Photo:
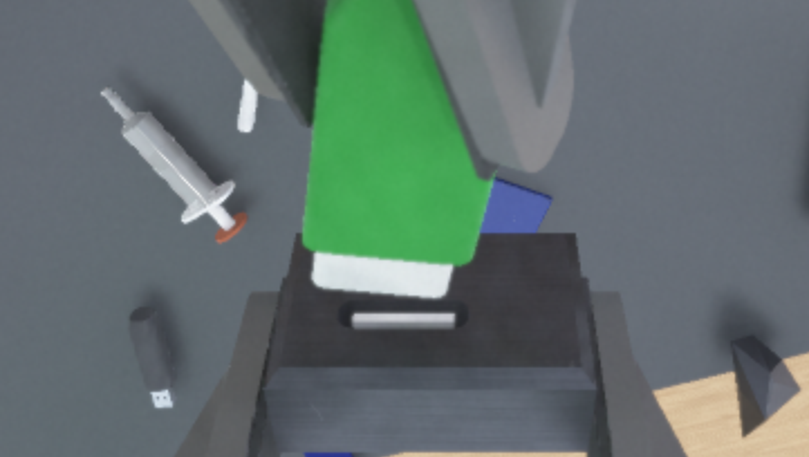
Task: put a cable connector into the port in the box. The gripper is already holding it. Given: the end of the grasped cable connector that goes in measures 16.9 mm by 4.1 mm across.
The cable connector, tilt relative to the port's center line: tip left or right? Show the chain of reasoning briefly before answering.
Tip at (380, 281)
30 mm back along its center line: (414, 95)
If it were straight, that would be at (364, 91)
The difference has a component of 50.4 px right
At about 9.44 px/mm, that's 50.4 / 9.44 = 5.3 mm
Its back end leans asin(5.3 / 30) = 10° that way, so its tip points left
=> Left
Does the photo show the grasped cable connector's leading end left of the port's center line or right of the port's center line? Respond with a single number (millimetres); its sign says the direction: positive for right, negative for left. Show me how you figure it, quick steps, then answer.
Tip at (380, 281), port at (403, 313)
Gap along the axis ≈ 8.5 mm
Pushed straight in, it lands at (383, 324)
Its miss has a component of 20.4 px left
Scale that way ≈ 7.58 px/mm
Offset = 20.4 / 7.58 = 2.7 mm
=> -2.7
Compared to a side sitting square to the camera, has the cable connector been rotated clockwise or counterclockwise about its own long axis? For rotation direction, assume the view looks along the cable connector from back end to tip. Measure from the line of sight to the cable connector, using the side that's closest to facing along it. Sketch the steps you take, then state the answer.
Across its tip, its midline runs from (312, 275) to (446, 287)
Square to the camera, that would run from (313, 269) to (446, 292)
So it's rolled about 6° counterclockwise
=> Counterclockwise
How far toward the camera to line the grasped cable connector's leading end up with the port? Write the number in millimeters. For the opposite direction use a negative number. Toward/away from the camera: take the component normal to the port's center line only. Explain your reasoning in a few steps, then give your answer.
Tip at (380, 281), port at (403, 313)
Gap along the axis ≈ 8.5 mm
Pushed straight in, it lands at (383, 324)
Its miss has a component of 8.7 px toward the camera
Scale that way ≈ 6.05 px/mm
Offset = 8.7 / 6.05 = 1.4 mm
=> -1.4
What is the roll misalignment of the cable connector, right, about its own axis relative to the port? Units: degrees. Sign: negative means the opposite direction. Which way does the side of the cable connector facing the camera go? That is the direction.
2
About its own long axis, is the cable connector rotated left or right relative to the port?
Right
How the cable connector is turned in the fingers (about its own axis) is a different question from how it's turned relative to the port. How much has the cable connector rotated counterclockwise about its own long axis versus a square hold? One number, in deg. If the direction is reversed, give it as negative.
33
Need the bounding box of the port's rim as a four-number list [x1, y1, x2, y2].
[338, 299, 469, 327]
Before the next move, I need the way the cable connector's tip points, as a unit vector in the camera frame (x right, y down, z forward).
[-0.18, 0.79, 0.59]
